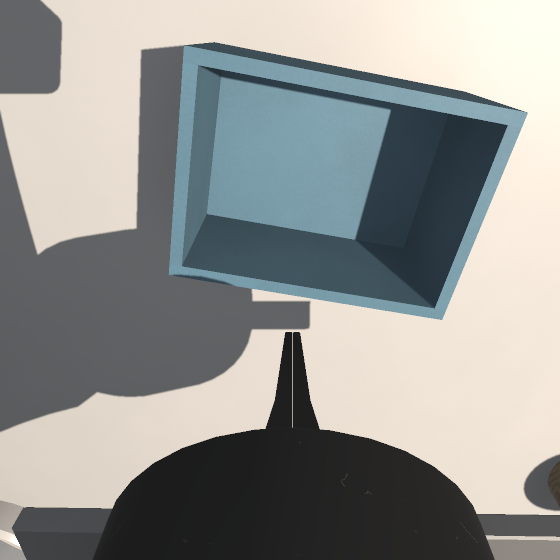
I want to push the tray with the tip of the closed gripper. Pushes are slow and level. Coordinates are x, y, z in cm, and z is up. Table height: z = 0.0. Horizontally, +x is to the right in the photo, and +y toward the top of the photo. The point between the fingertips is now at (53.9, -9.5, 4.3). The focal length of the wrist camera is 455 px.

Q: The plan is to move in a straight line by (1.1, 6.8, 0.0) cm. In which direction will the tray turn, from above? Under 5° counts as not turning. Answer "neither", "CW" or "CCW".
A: neither

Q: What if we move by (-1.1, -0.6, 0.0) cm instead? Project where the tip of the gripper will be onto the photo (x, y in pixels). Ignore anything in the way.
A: (262, 358)

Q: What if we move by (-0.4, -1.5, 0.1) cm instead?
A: (281, 377)
